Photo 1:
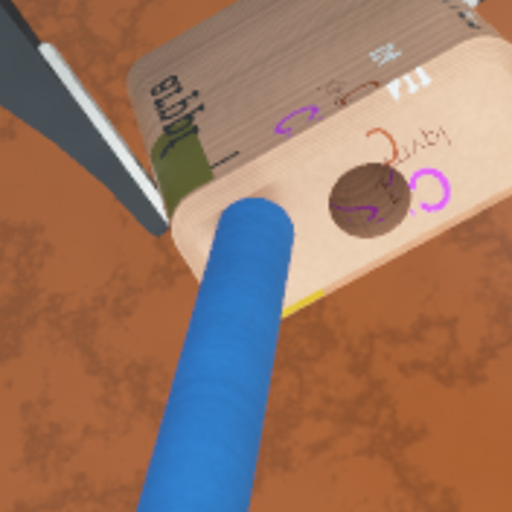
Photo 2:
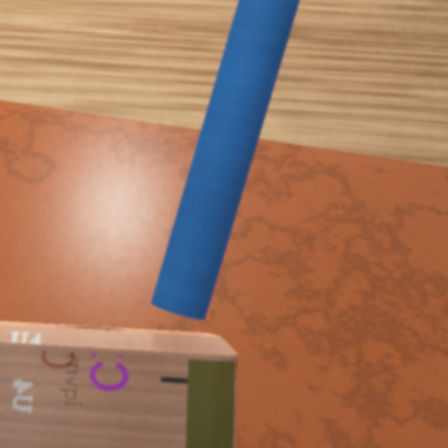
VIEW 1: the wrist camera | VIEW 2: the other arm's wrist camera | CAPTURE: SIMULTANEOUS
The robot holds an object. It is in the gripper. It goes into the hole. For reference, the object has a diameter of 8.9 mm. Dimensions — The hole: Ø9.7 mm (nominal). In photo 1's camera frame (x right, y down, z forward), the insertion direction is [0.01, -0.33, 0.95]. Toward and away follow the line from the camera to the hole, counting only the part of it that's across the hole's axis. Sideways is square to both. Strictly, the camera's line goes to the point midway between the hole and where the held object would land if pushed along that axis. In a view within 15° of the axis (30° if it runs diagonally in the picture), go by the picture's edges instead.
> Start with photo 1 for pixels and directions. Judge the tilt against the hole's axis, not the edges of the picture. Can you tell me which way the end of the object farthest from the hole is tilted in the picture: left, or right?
Left
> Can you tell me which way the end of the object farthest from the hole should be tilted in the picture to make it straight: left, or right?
Right
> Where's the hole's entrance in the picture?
[369, 201]
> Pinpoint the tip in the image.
[255, 232]
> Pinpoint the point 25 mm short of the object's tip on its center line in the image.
[232, 334]
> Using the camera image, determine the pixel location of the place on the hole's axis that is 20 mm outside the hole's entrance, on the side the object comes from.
[418, 277]
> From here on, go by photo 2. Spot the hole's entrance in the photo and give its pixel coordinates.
[94, 328]
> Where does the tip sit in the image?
[177, 311]
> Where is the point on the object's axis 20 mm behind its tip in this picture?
[213, 190]
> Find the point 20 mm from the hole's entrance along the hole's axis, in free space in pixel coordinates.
[99, 211]
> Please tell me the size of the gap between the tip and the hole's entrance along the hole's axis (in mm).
4 mm
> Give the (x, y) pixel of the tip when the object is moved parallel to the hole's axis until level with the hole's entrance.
[176, 334]
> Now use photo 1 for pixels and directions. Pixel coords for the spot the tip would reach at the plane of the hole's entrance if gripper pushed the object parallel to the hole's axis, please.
[249, 219]
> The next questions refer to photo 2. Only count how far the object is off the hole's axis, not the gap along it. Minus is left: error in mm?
13 mm
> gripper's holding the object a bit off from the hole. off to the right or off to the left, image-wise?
to the right
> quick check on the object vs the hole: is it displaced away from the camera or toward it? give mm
toward the camera, 5 mm
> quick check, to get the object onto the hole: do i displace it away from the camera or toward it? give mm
away from the camera, 5 mm
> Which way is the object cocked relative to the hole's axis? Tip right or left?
Left
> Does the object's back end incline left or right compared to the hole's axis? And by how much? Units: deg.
Right, 14°
